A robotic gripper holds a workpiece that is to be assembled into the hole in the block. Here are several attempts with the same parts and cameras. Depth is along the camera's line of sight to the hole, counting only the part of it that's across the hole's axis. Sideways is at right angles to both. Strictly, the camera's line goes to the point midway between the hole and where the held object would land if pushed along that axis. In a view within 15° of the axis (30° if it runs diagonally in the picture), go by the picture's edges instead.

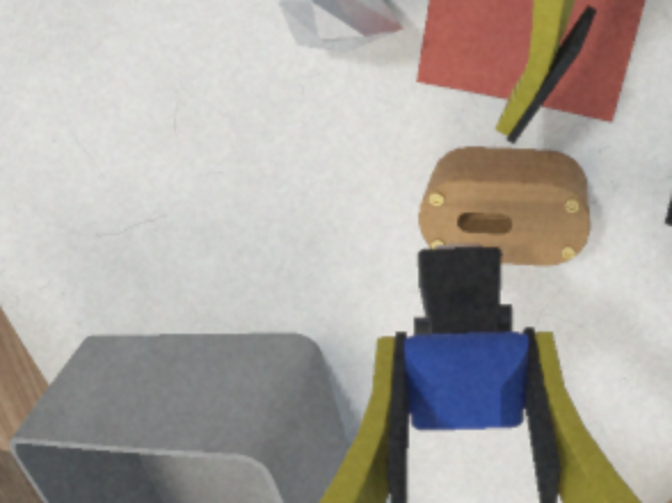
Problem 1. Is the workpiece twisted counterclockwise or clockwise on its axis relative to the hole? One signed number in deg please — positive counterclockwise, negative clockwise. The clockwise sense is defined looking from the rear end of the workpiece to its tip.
0
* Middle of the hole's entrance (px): (484, 223)
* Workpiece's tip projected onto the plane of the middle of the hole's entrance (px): (466, 218)
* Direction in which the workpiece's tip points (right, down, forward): [-0.07, -0.58, 0.81]
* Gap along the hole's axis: 18.0 mm

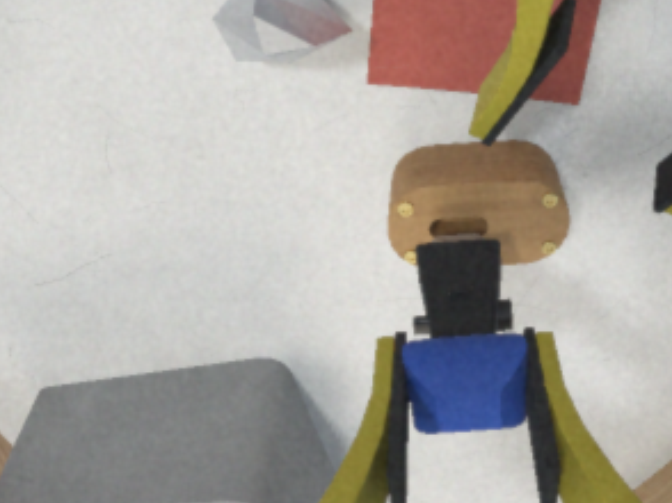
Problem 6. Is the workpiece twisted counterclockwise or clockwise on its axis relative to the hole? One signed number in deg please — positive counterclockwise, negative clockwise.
0
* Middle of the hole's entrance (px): (458, 228)
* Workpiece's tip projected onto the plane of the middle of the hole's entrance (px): (456, 228)
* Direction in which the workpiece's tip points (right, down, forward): [-0.07, -0.64, 0.77]
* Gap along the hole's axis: 6.6 mm

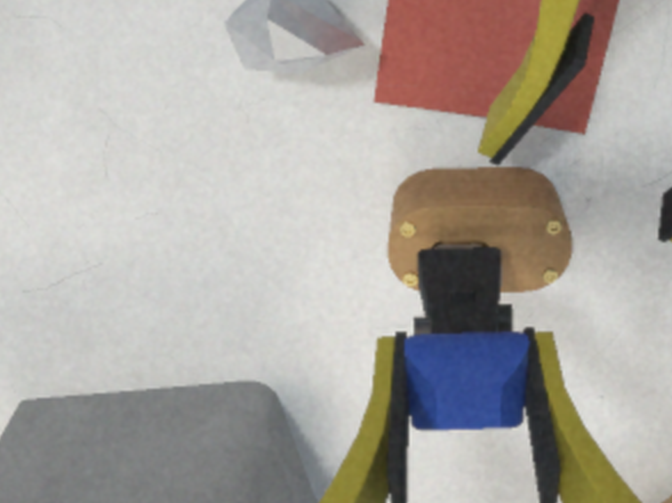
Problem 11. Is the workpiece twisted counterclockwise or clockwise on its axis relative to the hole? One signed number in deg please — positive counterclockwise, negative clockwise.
0
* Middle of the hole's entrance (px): (459, 251)
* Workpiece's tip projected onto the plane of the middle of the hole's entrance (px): (458, 250)
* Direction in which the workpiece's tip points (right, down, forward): [-0.07, -0.58, 0.81]
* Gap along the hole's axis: 1.0 mm

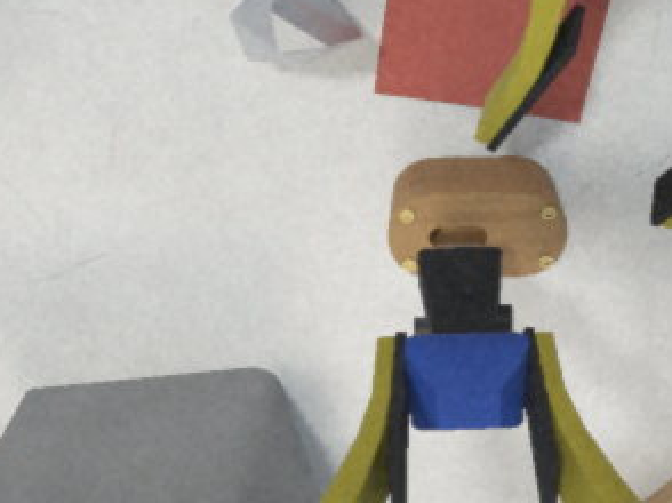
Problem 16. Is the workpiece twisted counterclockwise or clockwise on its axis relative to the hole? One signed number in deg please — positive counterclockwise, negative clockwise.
0
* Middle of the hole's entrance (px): (458, 237)
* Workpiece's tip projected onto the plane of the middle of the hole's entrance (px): (458, 237)
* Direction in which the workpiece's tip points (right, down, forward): [-0.07, -0.58, 0.81]
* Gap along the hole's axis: 7.4 mm

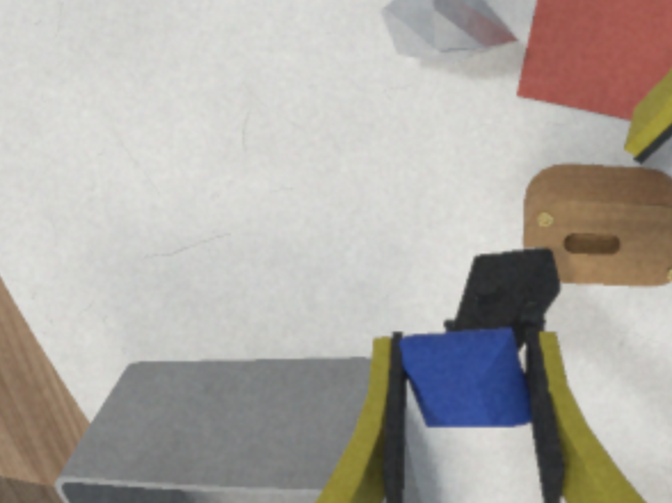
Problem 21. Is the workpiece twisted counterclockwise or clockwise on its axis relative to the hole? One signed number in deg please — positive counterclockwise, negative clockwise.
16
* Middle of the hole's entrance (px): (592, 244)
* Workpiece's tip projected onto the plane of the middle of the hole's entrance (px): (525, 236)
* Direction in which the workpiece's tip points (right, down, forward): [0.27, -0.55, 0.79]
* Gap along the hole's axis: 10.6 mm

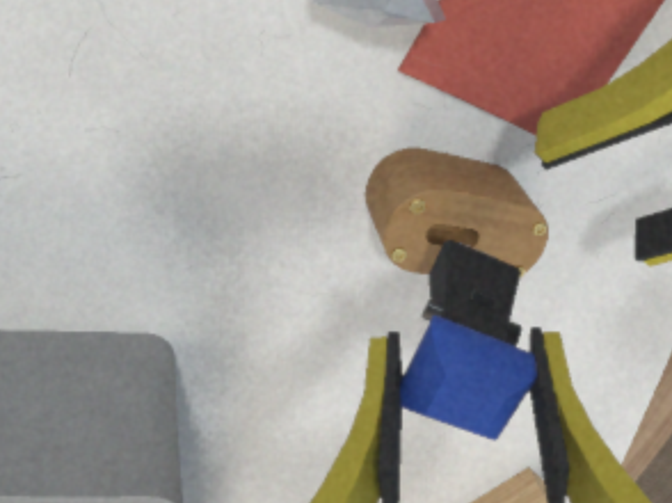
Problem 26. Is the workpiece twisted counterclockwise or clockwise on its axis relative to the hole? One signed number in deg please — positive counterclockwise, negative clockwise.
-2
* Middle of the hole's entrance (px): (452, 236)
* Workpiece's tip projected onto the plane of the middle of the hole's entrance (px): (464, 238)
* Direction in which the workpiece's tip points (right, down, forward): [0.02, -0.55, 0.83]
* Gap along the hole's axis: 8.9 mm

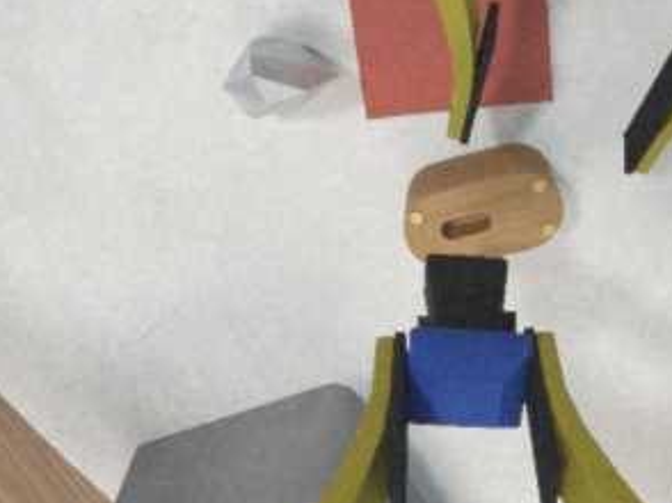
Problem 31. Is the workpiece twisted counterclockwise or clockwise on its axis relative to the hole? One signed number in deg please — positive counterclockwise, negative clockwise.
-19
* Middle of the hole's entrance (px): (466, 226)
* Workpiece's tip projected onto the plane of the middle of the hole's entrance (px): (462, 213)
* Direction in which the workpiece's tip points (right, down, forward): [-0.04, -0.52, 0.85]
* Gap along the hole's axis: 28.6 mm

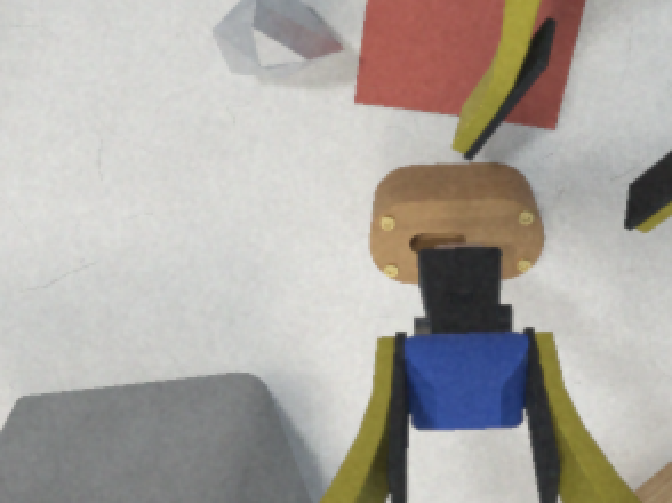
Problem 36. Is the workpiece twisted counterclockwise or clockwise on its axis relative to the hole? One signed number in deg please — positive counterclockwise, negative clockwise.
0
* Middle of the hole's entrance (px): (437, 243)
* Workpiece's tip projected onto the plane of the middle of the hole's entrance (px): (456, 230)
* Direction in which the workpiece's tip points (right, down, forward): [-0.07, -0.58, 0.81]
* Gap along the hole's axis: 11.1 mm
